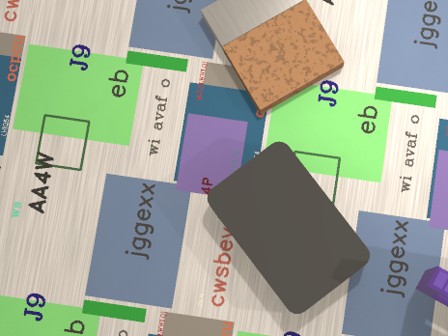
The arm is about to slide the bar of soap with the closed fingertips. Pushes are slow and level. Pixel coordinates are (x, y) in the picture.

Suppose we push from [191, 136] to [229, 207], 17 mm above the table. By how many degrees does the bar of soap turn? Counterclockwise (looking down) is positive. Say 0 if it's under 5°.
12
